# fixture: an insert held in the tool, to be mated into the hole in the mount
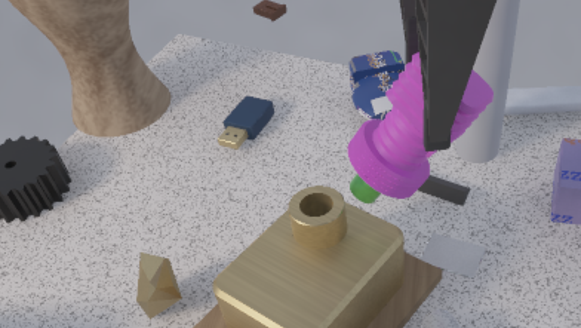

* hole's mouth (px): x=316, y=204
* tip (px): x=362, y=192
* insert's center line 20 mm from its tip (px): x=390, y=157
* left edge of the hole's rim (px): x=299, y=206
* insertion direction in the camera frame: [0.06, 0.62, 0.78]
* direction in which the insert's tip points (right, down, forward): [-0.51, 0.54, 0.66]
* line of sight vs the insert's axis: 55°
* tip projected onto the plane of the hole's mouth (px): x=362, y=199

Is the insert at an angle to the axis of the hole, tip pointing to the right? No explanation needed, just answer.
no

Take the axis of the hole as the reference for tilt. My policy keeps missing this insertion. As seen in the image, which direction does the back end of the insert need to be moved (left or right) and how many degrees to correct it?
Left, 34 degrees

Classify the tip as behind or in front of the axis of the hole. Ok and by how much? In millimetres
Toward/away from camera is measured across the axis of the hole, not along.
0.0 mm
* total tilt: 34°
